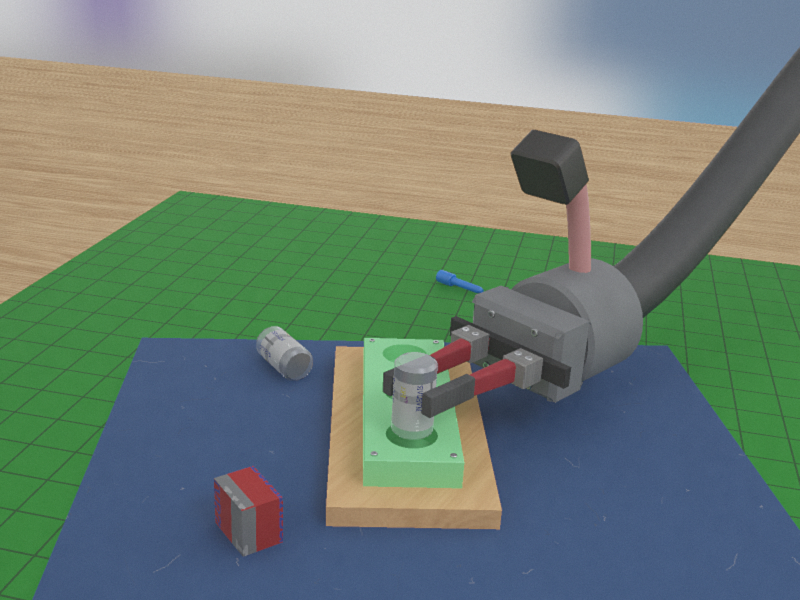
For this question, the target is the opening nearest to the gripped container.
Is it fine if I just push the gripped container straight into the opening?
Yes. It's lined up and straight, so guide it straight in.
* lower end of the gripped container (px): (411, 430)
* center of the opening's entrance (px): (411, 434)
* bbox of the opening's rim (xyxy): [385, 421, 437, 448]
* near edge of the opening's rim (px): (410, 448)
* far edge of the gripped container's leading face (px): (412, 421)
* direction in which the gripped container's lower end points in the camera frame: [-0.05, 0.92, 0.40]
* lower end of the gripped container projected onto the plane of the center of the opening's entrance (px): (411, 434)
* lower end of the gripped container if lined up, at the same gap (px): (411, 430)
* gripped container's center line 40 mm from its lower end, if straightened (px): (415, 368)
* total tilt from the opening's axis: 0°
